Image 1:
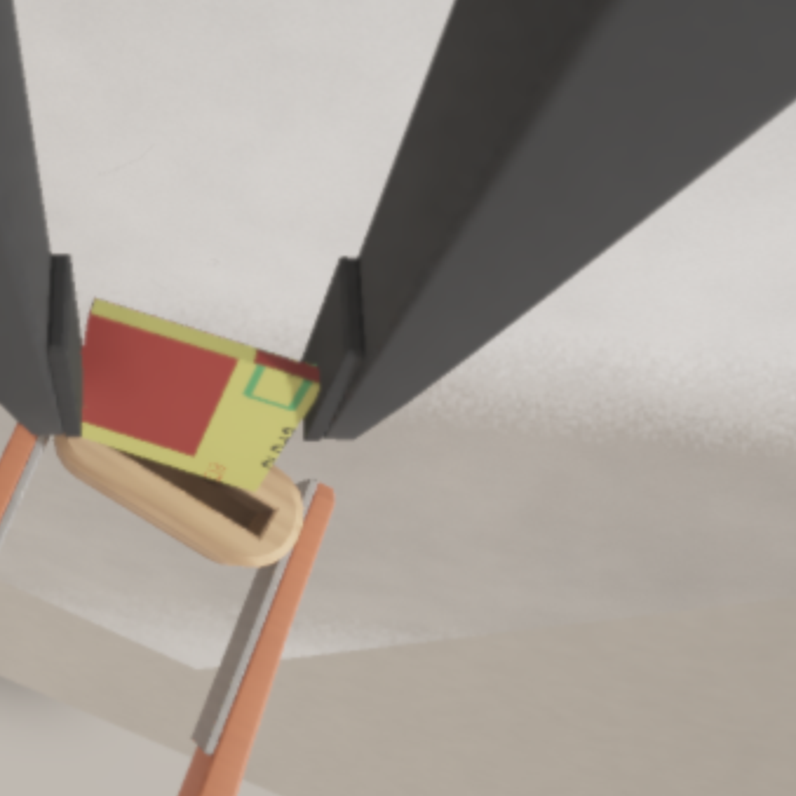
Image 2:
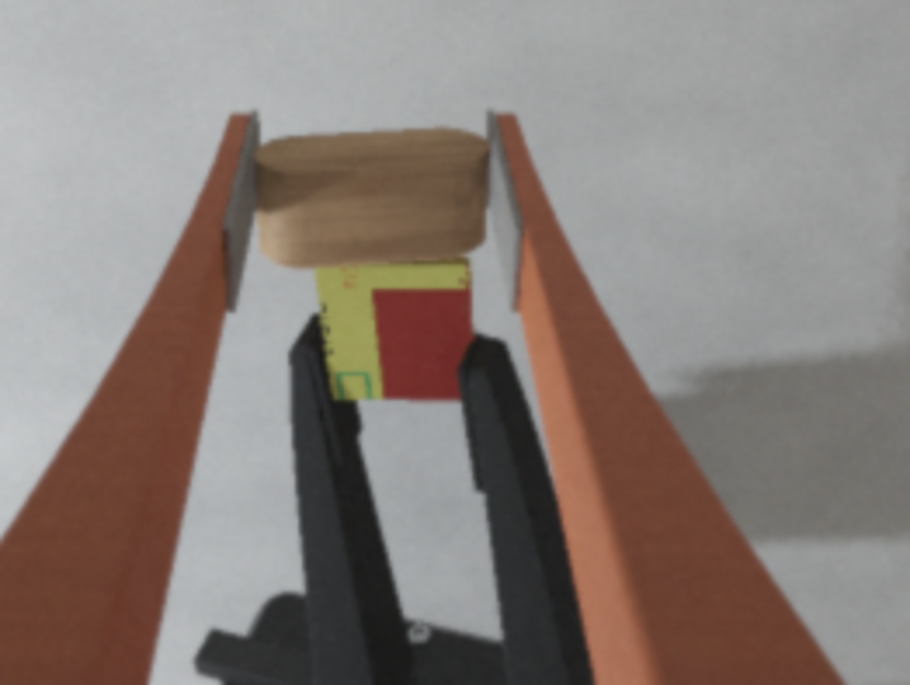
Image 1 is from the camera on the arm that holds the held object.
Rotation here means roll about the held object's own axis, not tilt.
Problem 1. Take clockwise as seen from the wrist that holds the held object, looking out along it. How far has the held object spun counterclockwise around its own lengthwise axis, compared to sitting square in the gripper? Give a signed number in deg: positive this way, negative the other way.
-15
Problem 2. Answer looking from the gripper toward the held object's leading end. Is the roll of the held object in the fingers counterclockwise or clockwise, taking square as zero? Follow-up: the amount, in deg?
15° clockwise
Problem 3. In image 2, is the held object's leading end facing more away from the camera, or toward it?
toward
